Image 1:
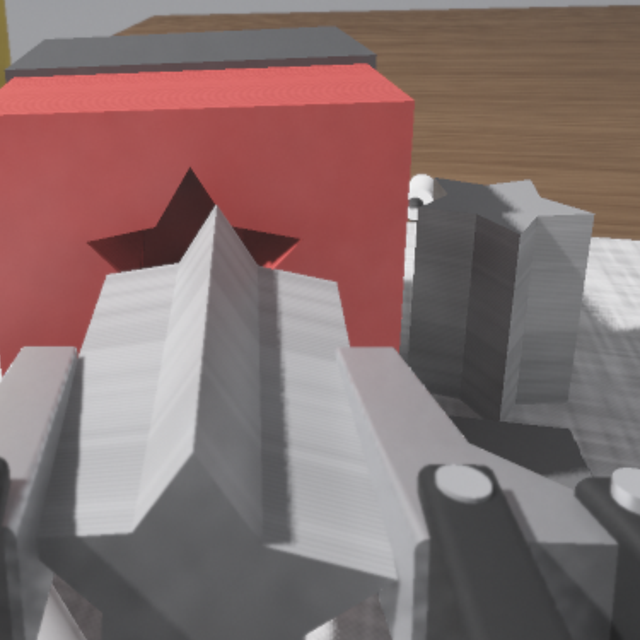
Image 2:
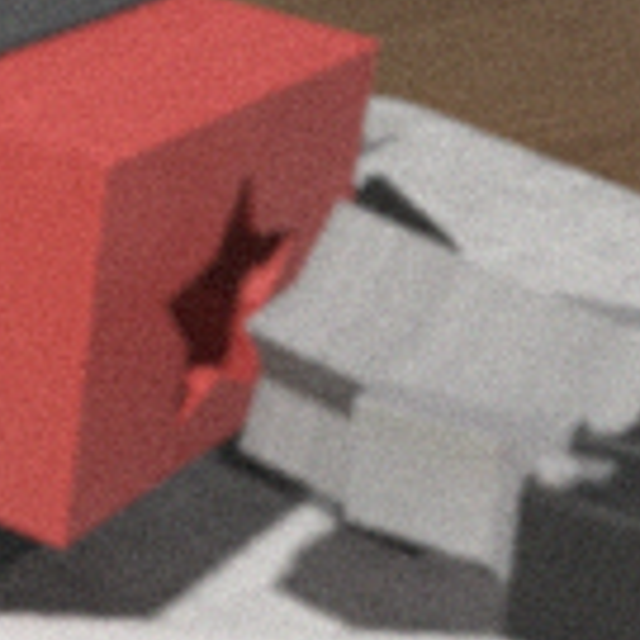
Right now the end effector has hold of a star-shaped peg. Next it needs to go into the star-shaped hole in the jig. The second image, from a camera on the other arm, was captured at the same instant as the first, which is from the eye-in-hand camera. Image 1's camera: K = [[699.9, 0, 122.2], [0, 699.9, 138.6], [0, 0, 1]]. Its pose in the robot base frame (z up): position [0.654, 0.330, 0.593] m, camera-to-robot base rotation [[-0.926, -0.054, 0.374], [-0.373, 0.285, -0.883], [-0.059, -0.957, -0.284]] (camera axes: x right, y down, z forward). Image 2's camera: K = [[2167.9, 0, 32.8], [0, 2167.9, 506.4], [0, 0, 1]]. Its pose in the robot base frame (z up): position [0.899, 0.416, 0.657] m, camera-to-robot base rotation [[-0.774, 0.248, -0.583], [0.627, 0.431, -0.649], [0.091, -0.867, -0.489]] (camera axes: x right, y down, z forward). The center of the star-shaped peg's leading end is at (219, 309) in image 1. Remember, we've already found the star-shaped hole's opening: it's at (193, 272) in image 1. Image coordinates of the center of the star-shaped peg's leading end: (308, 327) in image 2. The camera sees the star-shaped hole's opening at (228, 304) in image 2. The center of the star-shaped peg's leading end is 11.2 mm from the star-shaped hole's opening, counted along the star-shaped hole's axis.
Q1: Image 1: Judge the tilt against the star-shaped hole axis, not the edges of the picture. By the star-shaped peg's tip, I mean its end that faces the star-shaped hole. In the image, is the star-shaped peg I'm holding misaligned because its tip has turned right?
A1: Yes

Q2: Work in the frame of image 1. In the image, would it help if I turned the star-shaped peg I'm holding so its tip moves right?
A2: No

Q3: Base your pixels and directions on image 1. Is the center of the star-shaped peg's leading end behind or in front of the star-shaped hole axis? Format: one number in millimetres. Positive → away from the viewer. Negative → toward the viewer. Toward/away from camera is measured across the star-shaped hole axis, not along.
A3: 1.2

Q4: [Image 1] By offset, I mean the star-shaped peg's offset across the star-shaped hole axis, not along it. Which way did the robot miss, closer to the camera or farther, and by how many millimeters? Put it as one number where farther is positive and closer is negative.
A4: +1.2 mm

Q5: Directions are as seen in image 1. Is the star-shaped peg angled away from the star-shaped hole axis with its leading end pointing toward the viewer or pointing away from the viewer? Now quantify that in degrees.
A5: toward, 4°

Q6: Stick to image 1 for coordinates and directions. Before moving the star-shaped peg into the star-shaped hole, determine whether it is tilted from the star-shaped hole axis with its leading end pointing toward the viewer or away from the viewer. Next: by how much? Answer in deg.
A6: toward, 4°

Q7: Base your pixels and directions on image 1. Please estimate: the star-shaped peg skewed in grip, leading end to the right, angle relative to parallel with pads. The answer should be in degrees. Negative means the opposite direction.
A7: 5

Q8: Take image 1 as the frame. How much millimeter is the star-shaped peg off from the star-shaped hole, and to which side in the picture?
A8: 4.2 mm to the right
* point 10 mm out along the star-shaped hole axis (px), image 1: (193, 299)
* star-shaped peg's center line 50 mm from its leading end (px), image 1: (199, 594)
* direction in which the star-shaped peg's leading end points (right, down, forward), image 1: [0.17, -0.36, 0.92]
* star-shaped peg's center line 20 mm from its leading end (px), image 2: (427, 384)
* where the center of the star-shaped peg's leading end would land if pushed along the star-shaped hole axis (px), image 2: (241, 303)
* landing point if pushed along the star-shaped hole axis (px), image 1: (216, 278)

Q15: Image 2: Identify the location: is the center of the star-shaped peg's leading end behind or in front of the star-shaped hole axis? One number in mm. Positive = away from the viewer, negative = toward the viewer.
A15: 4.3

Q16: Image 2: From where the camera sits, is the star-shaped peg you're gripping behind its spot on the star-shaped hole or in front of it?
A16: Behind
